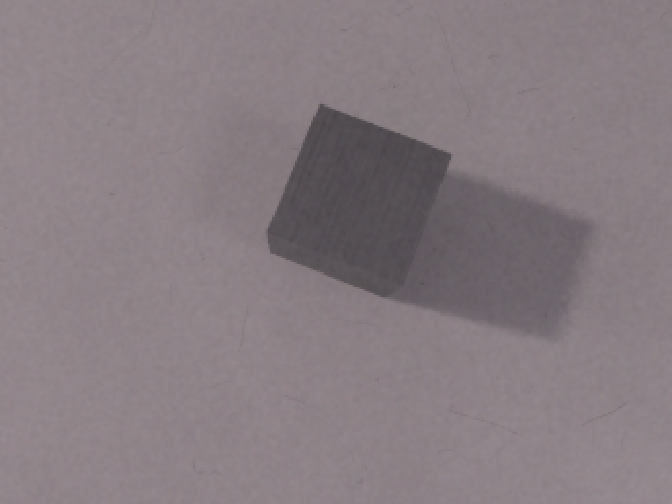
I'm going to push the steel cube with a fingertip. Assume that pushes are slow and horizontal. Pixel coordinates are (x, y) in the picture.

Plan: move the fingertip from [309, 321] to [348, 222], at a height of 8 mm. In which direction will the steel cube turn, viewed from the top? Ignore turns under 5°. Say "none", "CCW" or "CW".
none
